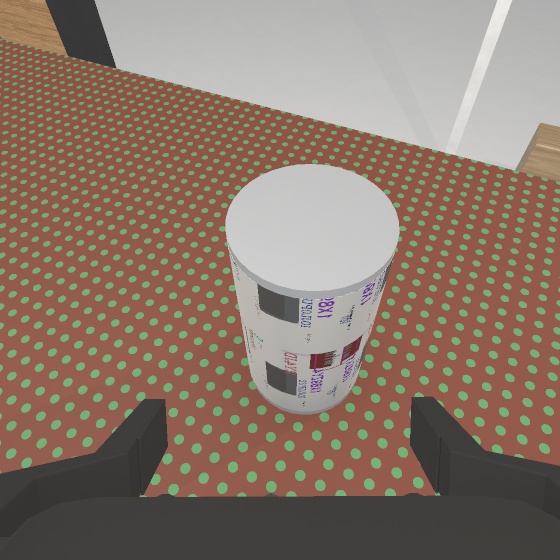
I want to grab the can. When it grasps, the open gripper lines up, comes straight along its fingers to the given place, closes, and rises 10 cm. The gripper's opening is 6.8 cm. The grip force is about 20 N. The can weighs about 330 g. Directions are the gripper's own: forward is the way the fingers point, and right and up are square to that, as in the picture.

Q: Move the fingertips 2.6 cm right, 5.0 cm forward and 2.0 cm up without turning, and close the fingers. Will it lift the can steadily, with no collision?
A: No
